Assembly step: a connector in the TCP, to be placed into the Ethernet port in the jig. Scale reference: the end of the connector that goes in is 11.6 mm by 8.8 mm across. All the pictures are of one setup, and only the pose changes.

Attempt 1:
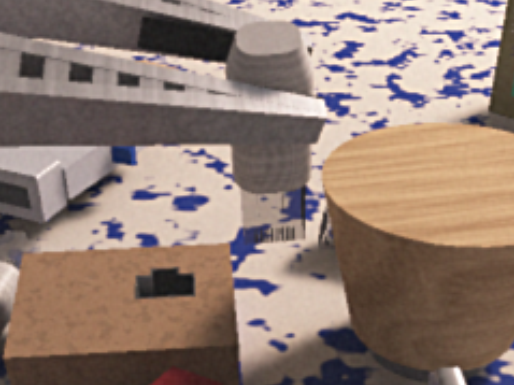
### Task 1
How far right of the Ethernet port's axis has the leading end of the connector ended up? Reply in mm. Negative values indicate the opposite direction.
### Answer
22

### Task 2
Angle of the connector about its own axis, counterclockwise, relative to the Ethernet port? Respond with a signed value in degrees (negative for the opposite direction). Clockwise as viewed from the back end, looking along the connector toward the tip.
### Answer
0

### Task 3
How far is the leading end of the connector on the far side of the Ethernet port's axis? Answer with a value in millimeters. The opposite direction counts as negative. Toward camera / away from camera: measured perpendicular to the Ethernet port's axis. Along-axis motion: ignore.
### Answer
-9

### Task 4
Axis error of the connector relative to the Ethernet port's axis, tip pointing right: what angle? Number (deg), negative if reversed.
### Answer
3
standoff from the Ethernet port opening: 20 mm

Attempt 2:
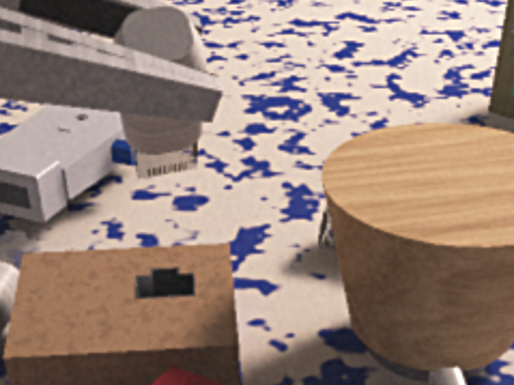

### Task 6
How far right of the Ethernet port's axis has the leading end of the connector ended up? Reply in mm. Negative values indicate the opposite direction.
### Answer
2

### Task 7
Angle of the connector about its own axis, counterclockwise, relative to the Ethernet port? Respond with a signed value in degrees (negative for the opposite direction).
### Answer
10

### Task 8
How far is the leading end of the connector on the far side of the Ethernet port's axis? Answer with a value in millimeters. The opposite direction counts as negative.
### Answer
2

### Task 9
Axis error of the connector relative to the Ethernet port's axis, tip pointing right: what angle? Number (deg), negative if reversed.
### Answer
-1
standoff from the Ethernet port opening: 30 mm

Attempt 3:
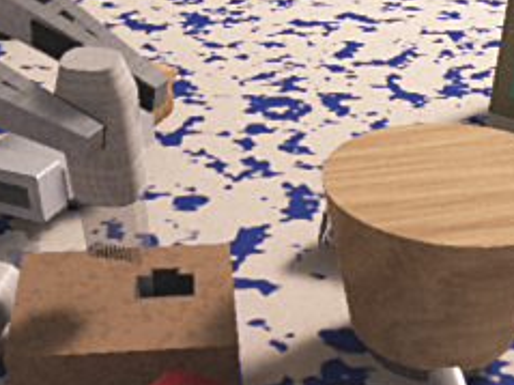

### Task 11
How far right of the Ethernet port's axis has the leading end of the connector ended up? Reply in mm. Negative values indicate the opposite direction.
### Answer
-9

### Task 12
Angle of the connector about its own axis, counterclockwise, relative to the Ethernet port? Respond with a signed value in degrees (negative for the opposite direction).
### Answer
-17

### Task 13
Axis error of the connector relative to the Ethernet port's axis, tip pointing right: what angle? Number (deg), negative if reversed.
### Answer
1
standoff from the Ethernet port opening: 10 mm

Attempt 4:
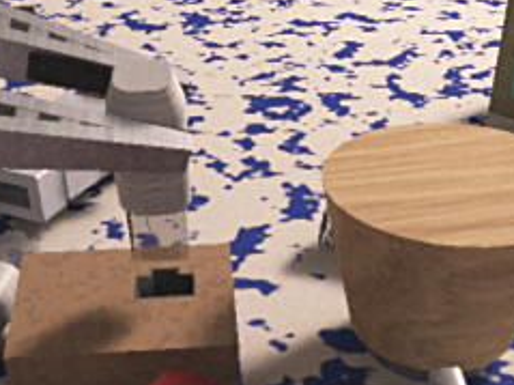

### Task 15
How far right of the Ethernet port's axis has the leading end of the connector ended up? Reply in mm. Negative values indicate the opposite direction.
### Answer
0

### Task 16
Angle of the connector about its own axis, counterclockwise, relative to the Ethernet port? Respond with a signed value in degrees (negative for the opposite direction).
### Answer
0

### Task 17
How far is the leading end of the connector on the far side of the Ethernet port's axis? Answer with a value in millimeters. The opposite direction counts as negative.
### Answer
0

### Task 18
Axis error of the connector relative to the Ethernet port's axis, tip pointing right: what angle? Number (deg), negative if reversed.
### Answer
1
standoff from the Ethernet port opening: 10 mm
